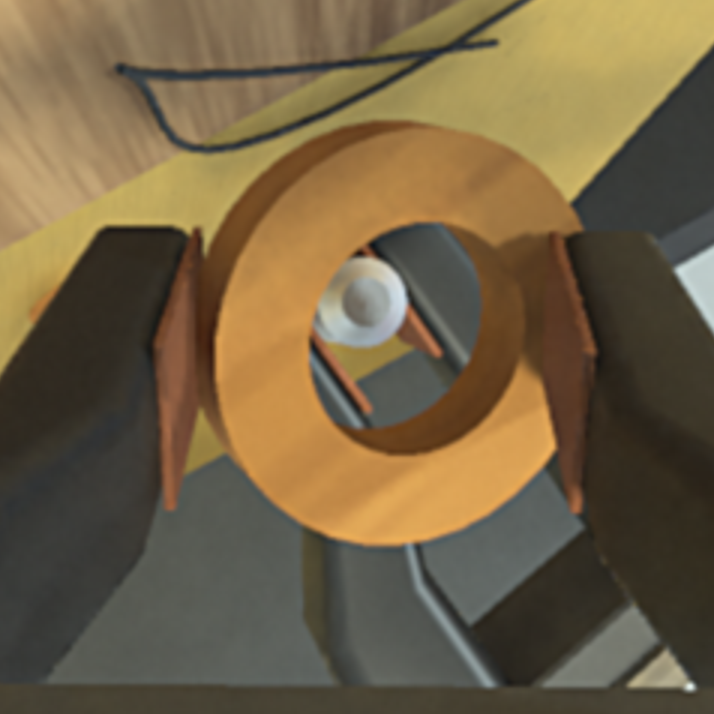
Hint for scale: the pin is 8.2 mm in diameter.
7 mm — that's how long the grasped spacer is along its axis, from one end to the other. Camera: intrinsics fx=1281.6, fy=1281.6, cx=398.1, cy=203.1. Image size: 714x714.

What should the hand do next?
Swing the grasped spacer's back end 13° left and 12° toward the top of the picture, pivoting on its leading end. Then slide it straight on.
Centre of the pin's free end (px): (366, 302)
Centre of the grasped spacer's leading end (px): (382, 318)
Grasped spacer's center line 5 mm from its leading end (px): (409, 333)
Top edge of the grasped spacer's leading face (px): (400, 119)
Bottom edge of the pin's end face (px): (366, 327)
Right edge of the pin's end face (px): (391, 302)
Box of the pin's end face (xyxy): [341, 277, 391, 327]
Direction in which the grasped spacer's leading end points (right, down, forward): [-0.43, -0.15, 0.89]
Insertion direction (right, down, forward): [-0.22, 0.07, 0.97]
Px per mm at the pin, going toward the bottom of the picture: 11.1
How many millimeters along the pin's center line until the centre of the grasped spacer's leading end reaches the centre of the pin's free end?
Unclear when looking along the axis: about 8 to 21 mm. A look from the side would settle it.
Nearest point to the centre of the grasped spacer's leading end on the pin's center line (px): (396, 302)
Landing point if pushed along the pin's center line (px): (353, 316)
